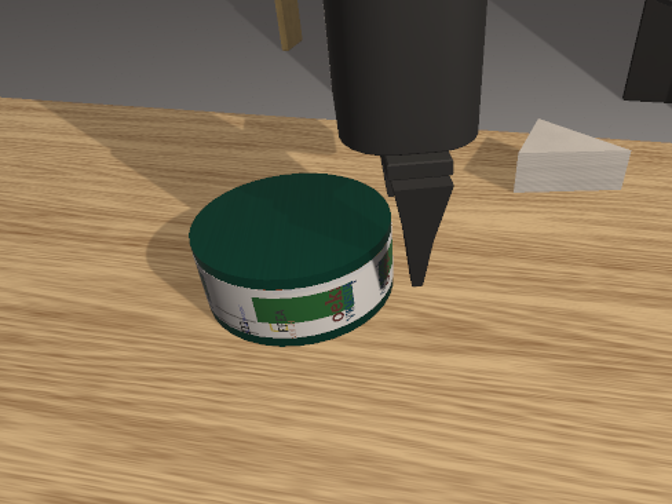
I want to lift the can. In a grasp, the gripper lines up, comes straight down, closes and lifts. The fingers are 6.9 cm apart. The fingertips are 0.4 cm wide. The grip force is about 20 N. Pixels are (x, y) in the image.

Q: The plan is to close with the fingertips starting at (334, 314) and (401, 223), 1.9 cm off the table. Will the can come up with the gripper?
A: No
